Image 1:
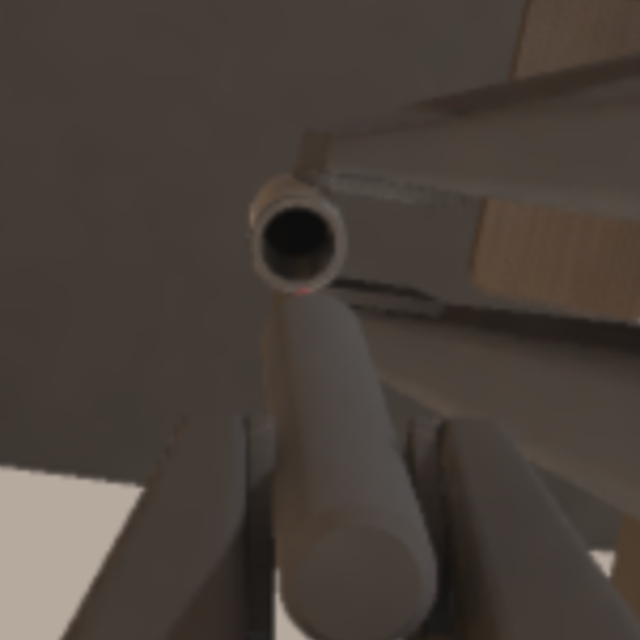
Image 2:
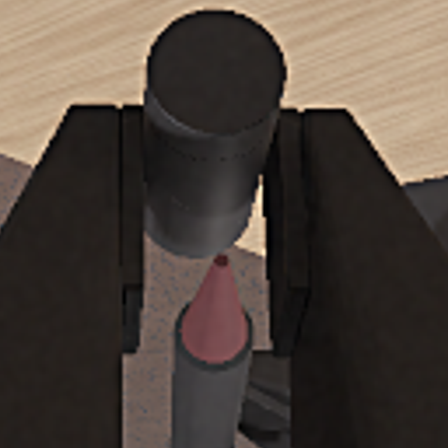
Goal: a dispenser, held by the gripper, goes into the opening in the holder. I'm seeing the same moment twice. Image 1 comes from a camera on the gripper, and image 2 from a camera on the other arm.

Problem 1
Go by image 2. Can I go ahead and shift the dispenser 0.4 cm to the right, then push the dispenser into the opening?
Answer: Not yet. That move goes the wrong way. Tilt the dispenser's rear end 2° to the left, pivoting on its leading end. Shift the dispenser 0.4 cm to the left. Then push it straight in.
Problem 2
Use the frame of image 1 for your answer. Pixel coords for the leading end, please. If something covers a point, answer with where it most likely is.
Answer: [302, 294]
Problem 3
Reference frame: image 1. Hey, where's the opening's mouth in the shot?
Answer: [297, 244]
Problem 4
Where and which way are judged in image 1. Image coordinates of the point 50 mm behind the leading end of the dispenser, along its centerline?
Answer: [325, 414]
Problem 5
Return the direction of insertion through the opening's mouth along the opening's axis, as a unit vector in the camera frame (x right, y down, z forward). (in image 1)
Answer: [0.06, -0.27, 0.96]
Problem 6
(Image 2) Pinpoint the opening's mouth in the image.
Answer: [194, 205]
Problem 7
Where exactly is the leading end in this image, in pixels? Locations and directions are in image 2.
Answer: [221, 260]
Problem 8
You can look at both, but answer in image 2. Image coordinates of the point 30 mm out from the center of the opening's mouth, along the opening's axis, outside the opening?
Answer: [177, 302]
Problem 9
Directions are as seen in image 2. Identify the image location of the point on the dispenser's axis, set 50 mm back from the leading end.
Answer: [207, 395]
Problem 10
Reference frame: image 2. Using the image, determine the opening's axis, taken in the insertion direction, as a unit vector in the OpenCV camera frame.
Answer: [-0.01, -0.36, -0.93]
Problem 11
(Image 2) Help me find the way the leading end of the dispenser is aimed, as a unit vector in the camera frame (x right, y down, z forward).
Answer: [-0.05, -0.38, -0.92]
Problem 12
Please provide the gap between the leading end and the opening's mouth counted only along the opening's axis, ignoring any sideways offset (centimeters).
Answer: 1.3 cm
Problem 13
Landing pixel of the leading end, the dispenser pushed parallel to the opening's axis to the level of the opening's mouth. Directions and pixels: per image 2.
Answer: [232, 215]
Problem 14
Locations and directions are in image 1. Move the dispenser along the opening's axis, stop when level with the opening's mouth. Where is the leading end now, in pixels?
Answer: [300, 277]
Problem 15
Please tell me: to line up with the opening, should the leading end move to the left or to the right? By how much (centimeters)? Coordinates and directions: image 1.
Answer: 0.0 cm
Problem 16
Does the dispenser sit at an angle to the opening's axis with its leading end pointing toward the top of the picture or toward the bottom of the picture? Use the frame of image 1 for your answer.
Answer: Up
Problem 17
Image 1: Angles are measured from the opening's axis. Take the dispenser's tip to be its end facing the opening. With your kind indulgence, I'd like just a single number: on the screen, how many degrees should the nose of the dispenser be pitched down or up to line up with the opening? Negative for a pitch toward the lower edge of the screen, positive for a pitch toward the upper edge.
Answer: -2°
